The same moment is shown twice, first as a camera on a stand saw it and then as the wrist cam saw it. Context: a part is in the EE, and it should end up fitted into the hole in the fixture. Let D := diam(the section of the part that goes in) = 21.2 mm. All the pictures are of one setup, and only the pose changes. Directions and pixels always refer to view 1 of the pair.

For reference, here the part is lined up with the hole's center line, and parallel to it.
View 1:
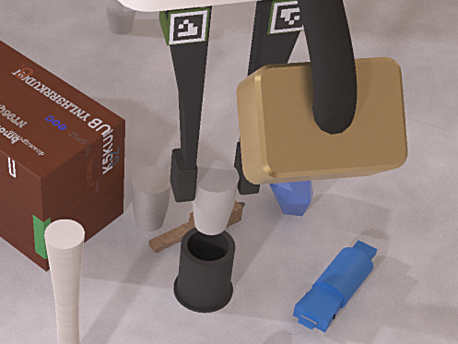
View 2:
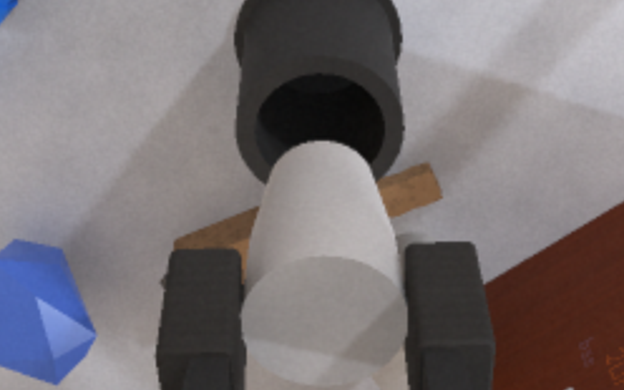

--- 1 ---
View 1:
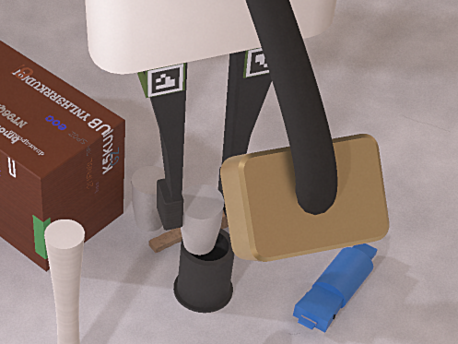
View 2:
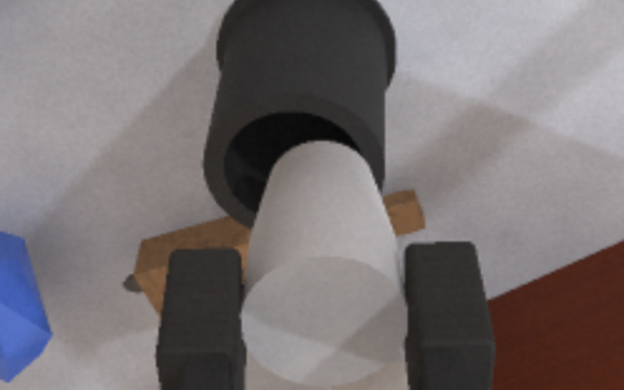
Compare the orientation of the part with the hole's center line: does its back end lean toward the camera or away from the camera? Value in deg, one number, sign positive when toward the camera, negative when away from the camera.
+5
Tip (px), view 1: (199, 242)
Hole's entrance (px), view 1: (208, 245)
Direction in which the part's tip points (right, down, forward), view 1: [0.08, 0.55, 0.83]

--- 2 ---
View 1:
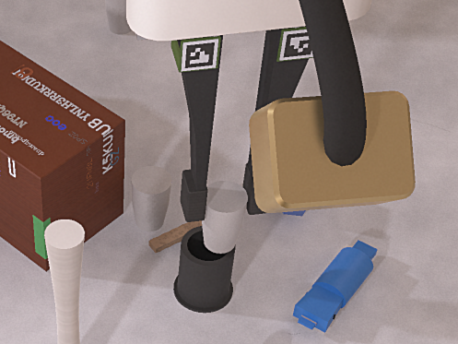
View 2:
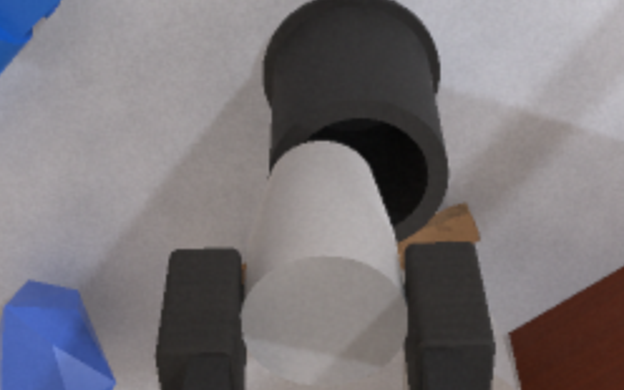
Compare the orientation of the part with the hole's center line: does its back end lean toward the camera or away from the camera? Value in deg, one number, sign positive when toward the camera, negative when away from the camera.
0
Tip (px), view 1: (219, 241)
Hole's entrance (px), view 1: (208, 245)
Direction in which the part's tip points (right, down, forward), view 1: [0.04, 0.62, 0.78]

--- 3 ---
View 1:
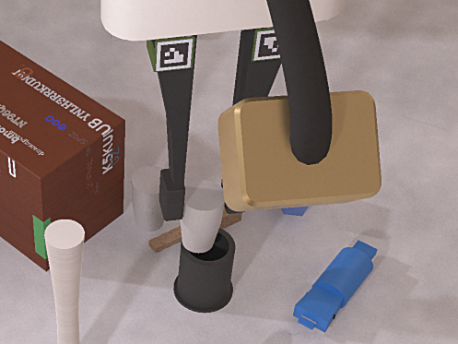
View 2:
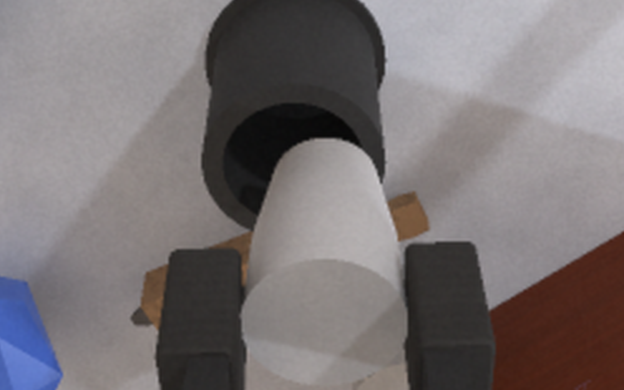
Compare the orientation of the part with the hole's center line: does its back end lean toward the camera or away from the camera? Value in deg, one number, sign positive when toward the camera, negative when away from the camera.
-2
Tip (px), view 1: (197, 241)
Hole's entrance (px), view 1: (208, 245)
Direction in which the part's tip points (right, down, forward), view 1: [0.02, 0.65, 0.76]

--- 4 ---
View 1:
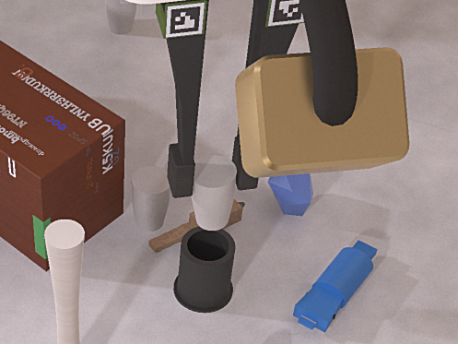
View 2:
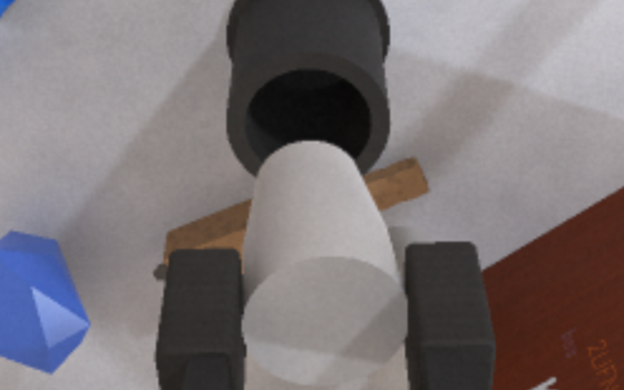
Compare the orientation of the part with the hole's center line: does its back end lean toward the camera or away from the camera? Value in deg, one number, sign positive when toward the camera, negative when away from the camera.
+1
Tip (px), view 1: (212, 218)
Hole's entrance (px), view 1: (208, 245)
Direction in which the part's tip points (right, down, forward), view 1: [0.11, 0.62, 0.78]

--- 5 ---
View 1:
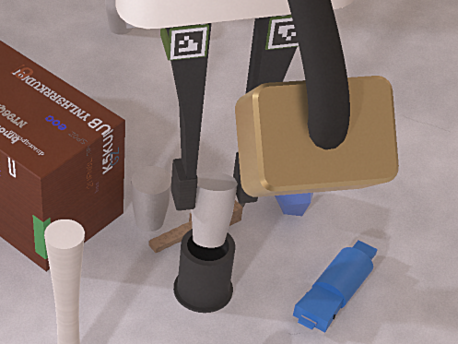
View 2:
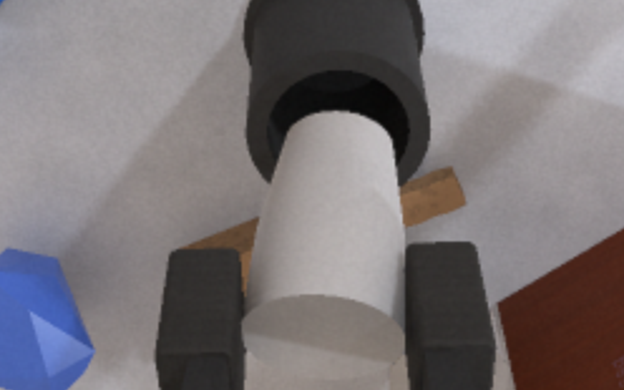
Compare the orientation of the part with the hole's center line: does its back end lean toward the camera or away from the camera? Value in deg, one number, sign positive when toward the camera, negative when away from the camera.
-20
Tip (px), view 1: (208, 240)
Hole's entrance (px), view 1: (208, 245)
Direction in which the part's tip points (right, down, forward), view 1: [-0.02, 0.85, 0.53]
